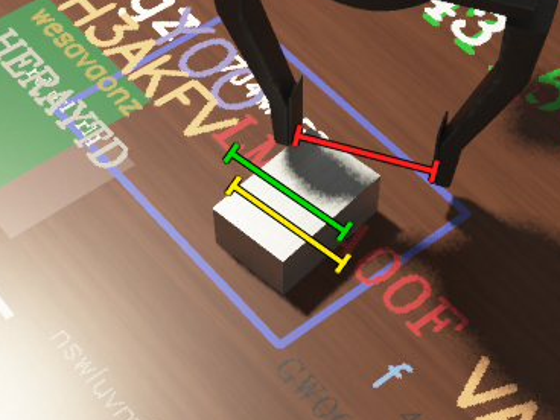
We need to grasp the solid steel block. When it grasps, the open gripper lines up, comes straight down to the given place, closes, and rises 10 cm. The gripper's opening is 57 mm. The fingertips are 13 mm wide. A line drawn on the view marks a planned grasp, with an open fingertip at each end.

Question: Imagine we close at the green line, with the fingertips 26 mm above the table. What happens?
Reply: The fingers miss it, and close on air.
